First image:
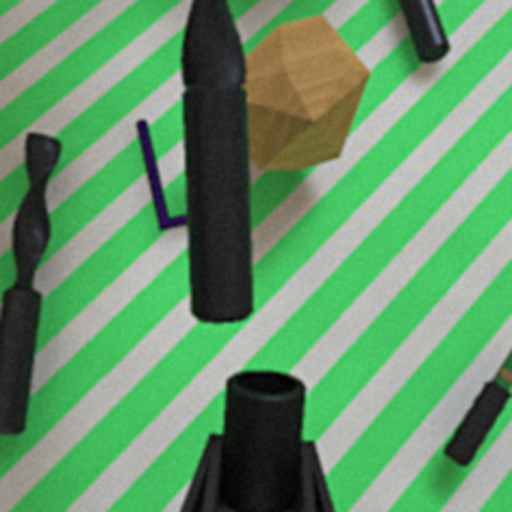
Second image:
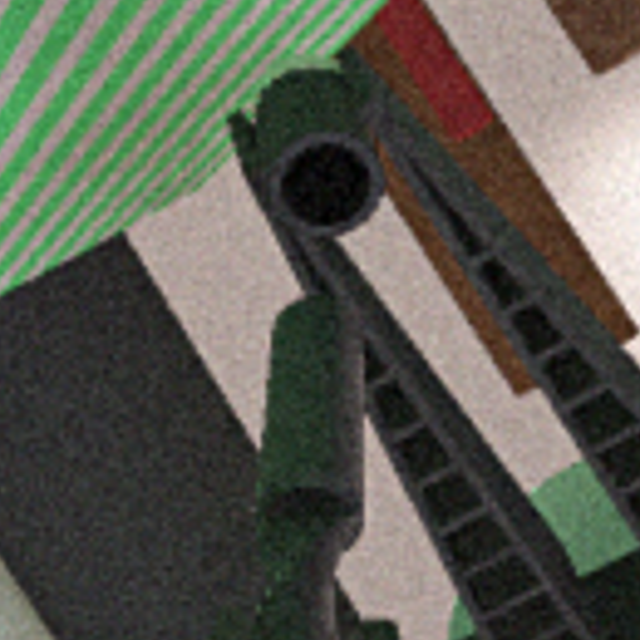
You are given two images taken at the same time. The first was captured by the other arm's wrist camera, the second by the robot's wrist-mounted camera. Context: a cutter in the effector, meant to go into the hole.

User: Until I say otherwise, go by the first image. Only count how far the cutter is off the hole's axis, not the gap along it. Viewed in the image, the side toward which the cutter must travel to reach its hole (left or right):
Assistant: Right

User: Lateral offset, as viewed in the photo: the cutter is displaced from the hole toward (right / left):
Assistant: Left

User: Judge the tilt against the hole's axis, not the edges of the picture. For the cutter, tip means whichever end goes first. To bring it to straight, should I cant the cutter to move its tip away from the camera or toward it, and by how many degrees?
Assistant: Tip away from the camera, 3°

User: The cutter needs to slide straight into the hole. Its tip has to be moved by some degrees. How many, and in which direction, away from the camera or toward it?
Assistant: 3 degrees, away from the camera.

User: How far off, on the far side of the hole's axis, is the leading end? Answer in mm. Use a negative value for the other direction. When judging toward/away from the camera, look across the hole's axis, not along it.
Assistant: -9.0

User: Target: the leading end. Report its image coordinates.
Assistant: (222, 318)

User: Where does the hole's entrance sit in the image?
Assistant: (266, 382)

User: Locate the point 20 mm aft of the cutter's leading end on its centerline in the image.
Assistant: (218, 193)

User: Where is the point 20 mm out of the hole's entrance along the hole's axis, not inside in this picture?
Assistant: (274, 271)

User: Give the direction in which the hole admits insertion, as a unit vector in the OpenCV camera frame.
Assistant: [-0.07, 0.98, 0.16]

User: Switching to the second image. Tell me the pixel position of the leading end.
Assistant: (317, 331)

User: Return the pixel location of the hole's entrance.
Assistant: (325, 185)

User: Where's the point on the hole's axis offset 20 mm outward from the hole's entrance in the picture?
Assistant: (345, 260)

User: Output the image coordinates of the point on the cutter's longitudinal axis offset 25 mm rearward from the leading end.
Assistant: (312, 453)

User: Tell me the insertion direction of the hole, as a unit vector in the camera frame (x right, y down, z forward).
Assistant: [-0.07, -0.39, 0.92]

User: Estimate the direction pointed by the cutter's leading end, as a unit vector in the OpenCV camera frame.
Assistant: [0.04, -0.39, 0.92]

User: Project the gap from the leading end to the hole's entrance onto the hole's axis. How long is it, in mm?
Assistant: 13.7 mm

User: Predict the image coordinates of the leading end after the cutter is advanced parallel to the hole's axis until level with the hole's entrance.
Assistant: (306, 276)

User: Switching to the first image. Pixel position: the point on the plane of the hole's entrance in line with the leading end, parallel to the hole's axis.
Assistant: (217, 399)
